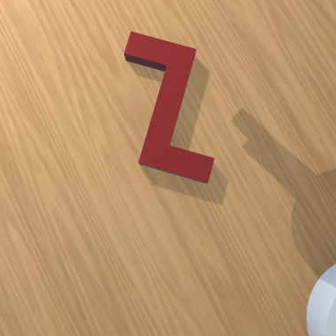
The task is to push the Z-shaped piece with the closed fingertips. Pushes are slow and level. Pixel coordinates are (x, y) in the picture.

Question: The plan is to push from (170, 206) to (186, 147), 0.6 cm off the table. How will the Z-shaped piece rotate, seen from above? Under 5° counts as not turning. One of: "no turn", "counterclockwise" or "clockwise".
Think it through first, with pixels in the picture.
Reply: In the picture, it goes mostly up.
The center of mass is at (167, 106).
The push's line passes right of the center of mass.
Pushing up, right of the center of mass, turns it counterclockwise.
Answer: counterclockwise
